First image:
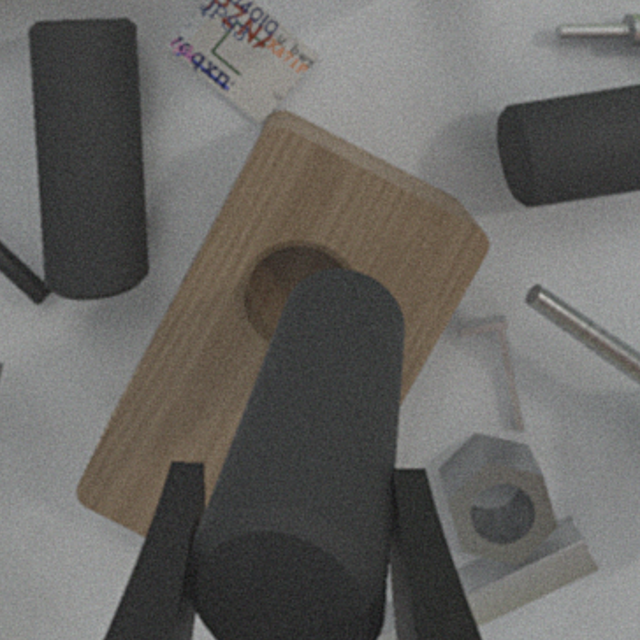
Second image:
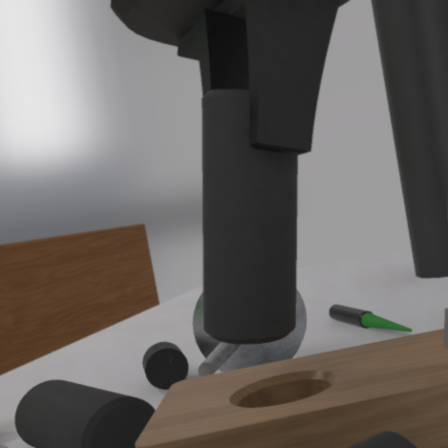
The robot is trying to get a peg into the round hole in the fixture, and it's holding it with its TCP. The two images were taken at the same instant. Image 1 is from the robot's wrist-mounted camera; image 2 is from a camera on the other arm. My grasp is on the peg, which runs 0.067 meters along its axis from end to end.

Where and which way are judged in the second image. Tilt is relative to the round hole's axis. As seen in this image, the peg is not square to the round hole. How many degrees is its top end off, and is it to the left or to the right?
10 degrees, to the right

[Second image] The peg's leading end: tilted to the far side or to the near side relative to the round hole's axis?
far side

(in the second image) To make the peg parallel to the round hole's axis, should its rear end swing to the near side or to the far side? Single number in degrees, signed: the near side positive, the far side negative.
-6
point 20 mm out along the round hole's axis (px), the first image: [298, 342]

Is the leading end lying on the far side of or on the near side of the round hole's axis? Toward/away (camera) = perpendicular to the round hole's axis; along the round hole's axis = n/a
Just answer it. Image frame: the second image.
far side
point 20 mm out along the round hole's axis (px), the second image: [271, 317]
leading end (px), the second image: [250, 332]
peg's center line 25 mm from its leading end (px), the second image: [250, 246]
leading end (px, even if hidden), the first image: [344, 320]
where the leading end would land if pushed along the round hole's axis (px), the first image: [340, 291]
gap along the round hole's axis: 16 mm
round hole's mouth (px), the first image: [299, 303]
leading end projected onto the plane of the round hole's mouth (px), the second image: [259, 385]
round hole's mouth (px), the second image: [284, 387]
